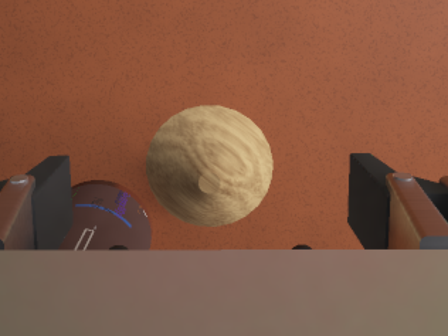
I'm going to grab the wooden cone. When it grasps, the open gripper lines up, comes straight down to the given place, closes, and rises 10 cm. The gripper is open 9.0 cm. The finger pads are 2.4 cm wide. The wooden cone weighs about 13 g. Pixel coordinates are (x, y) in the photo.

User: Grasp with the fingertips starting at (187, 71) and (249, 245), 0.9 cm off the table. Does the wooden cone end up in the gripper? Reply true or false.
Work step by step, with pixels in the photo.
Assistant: Way in: clear.
The fingers overlap it by 0.9 cm from their tips.
They meet a corner or a slope.
That's too steep for friction to hold.
Answer: false
